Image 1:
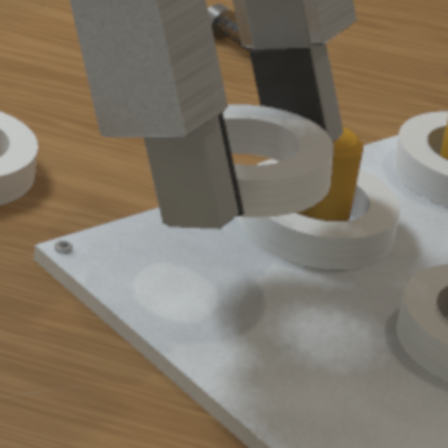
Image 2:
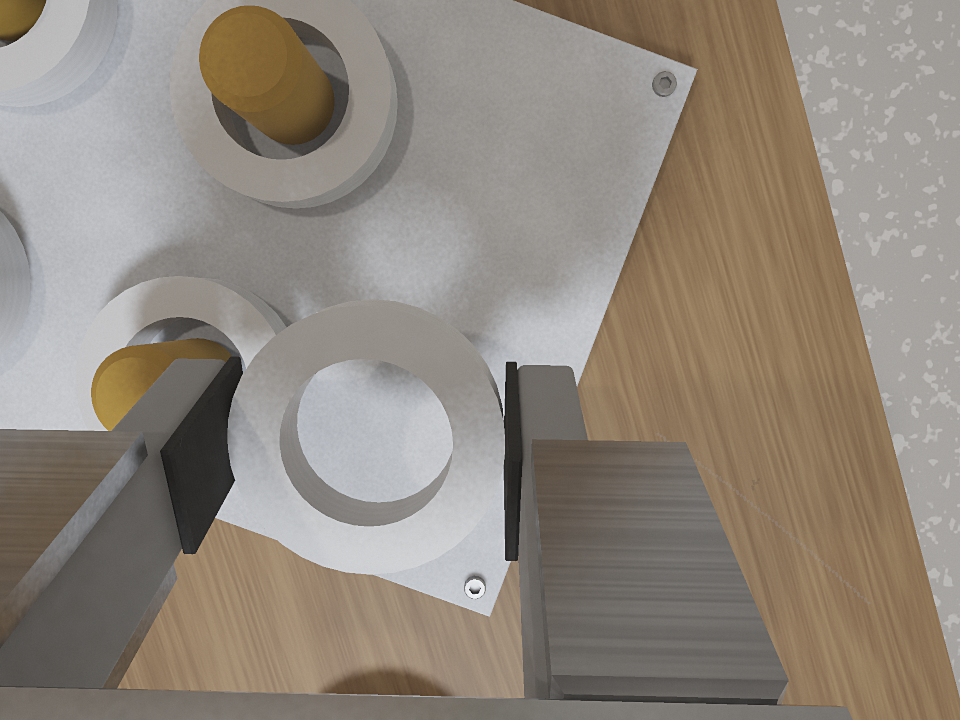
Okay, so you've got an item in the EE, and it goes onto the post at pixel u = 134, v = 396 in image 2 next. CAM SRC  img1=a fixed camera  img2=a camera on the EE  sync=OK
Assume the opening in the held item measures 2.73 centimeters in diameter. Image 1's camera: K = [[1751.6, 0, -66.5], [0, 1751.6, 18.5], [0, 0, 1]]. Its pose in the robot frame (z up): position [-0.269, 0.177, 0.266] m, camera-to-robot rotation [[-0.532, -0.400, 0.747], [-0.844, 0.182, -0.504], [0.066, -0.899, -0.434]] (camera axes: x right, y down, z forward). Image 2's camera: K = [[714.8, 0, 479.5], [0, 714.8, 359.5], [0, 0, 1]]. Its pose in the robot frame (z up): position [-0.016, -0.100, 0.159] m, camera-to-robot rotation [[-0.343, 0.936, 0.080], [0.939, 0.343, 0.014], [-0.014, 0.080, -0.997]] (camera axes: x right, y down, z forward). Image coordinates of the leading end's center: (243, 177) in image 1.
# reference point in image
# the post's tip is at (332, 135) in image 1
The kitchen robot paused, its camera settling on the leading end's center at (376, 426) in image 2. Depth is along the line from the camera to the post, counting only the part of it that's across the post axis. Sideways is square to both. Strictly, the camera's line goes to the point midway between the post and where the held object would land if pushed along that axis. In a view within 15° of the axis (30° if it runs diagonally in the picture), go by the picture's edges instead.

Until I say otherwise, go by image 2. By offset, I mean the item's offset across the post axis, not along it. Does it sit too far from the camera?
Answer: No.

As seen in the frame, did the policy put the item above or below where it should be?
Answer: Below

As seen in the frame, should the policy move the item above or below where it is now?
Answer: Above

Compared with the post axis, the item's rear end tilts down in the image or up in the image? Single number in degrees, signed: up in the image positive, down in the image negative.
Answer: -5

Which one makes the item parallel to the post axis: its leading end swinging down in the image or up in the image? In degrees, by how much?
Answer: 5 deg down

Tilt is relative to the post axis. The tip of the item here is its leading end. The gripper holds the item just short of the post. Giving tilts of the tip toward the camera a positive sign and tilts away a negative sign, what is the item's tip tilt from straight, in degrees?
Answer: +2°

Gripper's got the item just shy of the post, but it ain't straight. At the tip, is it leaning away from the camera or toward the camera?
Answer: Toward
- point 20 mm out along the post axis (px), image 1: (344, 71)
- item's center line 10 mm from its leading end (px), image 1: (246, 142)
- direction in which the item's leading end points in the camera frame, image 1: [0.01, 0.92, 0.38]
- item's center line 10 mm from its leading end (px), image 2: (366, 443)
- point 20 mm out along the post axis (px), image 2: (68, 414)
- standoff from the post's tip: 3.5 mm
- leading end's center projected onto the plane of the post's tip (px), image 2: (379, 423)
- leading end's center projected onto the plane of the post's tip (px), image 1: (241, 188)

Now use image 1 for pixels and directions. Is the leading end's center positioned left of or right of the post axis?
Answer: left

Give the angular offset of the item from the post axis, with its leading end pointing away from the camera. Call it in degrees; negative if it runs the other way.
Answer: -2

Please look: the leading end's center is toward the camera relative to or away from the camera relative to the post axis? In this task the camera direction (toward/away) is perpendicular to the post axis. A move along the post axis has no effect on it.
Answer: toward
